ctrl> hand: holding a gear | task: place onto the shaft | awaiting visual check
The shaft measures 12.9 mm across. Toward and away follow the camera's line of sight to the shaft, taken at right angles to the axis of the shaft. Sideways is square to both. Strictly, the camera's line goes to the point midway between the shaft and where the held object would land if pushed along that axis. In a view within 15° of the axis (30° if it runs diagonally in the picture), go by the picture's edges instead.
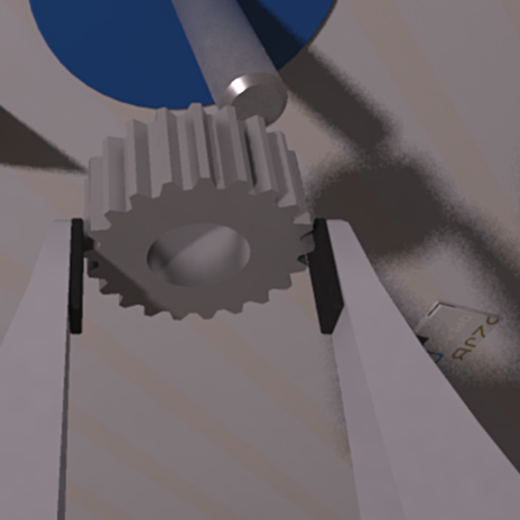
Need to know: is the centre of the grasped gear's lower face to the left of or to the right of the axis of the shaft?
Left
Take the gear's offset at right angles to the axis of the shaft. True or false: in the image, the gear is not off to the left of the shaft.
False
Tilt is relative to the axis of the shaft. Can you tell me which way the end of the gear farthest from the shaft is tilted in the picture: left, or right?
Left
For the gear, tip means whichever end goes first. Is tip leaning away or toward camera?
toward
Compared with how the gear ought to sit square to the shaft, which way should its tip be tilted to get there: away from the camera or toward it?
Away from the camera
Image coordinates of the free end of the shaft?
(255, 107)
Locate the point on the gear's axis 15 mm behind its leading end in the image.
(198, 254)
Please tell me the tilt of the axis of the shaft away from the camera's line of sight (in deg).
36°
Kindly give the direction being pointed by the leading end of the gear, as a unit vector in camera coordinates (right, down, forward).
[-0.01, -0.76, 0.64]
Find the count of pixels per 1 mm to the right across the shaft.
5.6
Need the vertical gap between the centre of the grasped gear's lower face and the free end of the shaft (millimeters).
16.6 mm
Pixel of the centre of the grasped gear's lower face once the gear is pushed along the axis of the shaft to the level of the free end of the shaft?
(172, 129)
